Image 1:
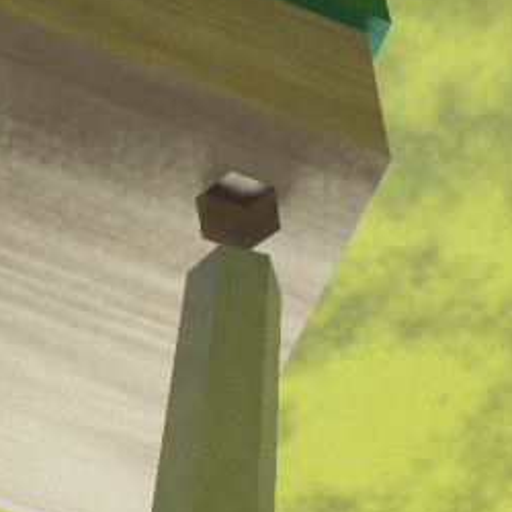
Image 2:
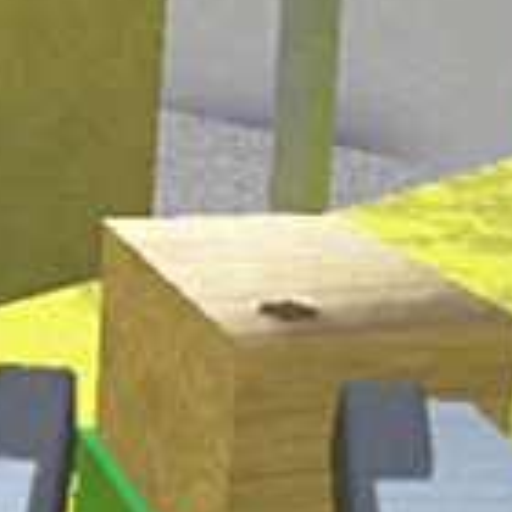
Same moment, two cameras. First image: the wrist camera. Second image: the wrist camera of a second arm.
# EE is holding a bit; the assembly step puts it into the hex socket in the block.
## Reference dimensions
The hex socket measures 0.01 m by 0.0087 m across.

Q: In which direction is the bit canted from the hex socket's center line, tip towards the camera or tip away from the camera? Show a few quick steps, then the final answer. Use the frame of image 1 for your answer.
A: If it were straight, the bit would be seen about 29° from end-on
It's seen about 32° from end-on
Its rear end leans 32 - 29 = 3° away from the camera, so its tip points towards the camera
So: towards
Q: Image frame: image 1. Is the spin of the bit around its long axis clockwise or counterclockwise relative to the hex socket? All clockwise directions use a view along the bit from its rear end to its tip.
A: counterclockwise
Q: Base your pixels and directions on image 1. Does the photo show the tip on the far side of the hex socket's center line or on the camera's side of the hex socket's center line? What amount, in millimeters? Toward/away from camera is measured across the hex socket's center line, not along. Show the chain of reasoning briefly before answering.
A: Image 1: tip at (234, 280), hex socket at (238, 213)
Image 2: tip at (297, 210), hex socket at (288, 310)
Let g be the gap along the axis, d the offset away from image 1's camera, and s the offset to the right in image 1
s ≈ 0.0 mm
In image 1 it looks 6.6 mm out along the axis: 0.44 g + 0.9 d = 6.6
In image 2 it looks 14.2 mm out along the axis: 0.95 g + 0.22 d - 0.23 s = 14.2
Solving: g = 14.9 mm, d = 0.0 mm
So: 0.0 mm
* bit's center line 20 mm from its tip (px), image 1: (223, 405)
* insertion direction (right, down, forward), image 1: [0.09, -0.53, 0.84]
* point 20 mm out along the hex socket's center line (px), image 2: (300, 176)
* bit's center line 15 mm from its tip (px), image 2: (304, 105)
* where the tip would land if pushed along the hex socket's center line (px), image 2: (288, 310)
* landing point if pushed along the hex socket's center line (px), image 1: (238, 213)
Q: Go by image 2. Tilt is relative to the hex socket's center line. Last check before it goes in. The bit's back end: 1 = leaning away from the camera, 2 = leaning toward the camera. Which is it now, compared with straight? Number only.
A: 1
